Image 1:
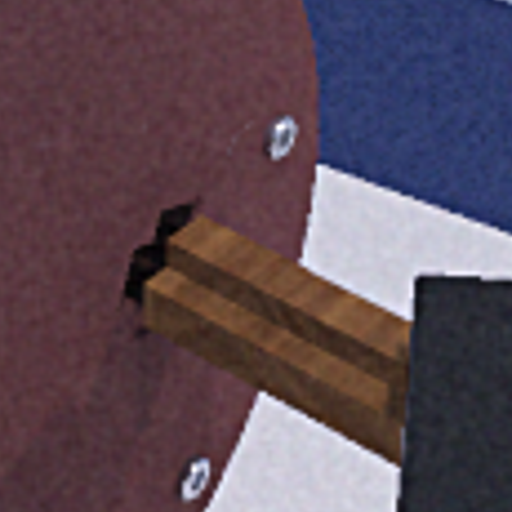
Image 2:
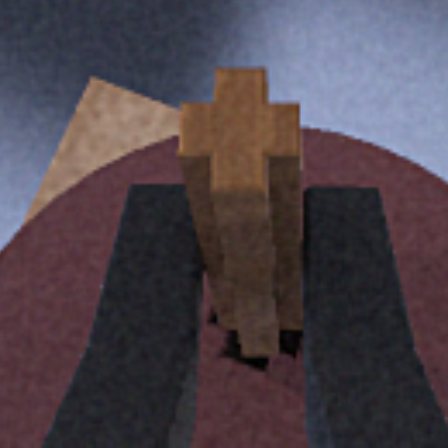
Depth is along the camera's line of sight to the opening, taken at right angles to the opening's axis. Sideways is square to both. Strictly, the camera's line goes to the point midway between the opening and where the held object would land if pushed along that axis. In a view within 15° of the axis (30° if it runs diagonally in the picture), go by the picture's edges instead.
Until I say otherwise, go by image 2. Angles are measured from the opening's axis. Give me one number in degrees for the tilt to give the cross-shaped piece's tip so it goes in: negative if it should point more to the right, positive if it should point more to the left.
+2°
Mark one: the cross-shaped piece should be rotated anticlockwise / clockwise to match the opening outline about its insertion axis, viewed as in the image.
clockwise
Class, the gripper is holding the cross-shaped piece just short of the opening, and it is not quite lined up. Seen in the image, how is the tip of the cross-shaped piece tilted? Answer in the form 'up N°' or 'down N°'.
up 4°
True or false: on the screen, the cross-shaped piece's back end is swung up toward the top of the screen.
False
